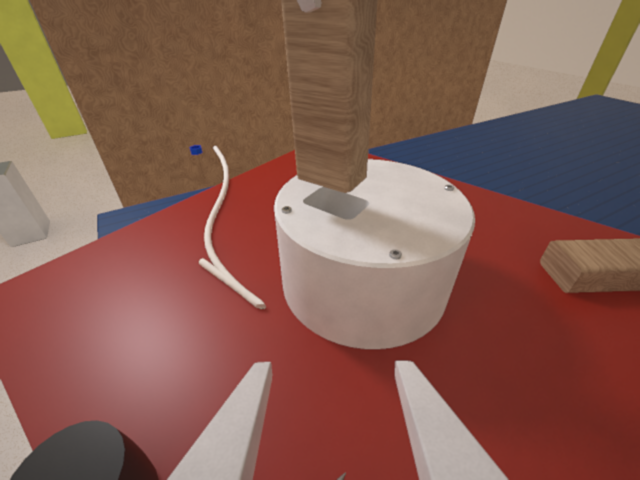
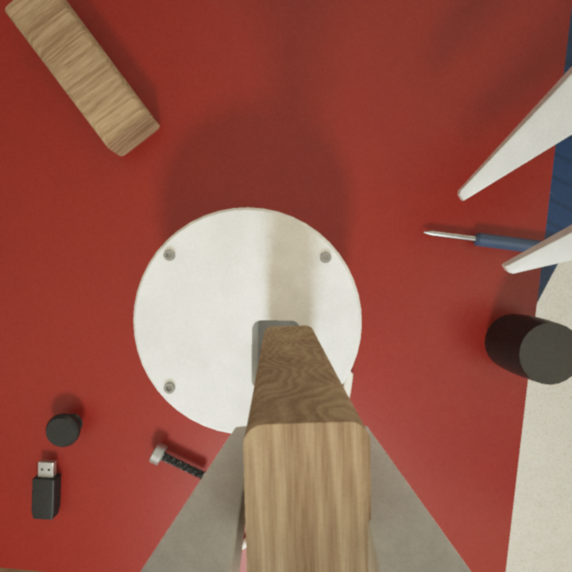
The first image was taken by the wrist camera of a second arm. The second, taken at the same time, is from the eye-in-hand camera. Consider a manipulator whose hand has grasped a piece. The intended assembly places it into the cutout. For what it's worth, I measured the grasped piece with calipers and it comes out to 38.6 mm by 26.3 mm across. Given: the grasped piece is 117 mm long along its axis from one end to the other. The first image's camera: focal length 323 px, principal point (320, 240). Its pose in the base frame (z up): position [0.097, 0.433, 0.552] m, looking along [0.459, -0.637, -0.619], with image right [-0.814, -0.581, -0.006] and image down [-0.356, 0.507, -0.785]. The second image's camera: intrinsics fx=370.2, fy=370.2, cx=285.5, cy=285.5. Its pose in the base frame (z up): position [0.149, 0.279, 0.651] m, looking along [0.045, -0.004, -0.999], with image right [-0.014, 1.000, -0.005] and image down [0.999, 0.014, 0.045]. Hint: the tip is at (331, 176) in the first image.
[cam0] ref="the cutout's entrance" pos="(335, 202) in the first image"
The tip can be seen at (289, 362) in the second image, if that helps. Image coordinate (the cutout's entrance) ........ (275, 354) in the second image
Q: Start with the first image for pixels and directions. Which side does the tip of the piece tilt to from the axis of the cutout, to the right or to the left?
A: right
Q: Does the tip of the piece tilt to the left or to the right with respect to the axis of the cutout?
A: right
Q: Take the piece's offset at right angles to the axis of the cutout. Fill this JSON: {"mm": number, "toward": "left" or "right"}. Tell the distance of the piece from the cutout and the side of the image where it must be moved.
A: {"mm": 3.0, "toward": "right"}
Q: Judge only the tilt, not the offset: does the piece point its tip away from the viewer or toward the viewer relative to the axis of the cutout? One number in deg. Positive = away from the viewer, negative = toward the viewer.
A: 1
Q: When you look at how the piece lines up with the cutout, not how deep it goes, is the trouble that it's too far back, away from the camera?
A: No
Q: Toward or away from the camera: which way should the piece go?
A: Away from the camera
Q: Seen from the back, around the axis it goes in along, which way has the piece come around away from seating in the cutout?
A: Counterclockwise
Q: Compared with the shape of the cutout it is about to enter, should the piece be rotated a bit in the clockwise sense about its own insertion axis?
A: Yes
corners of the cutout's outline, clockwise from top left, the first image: (299, 202), (323, 185), (372, 201), (350, 221)
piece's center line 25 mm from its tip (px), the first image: (331, 137)
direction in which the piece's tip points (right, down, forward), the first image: [0.04, 0.78, 0.63]
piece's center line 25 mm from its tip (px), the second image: (291, 377)
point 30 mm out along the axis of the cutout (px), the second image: (274, 368)
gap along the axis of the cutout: 22.9 mm
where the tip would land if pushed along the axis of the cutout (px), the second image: (289, 352)
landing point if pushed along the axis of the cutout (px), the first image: (331, 207)
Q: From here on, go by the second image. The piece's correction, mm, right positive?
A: -7.9 mm
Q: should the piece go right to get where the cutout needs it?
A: no
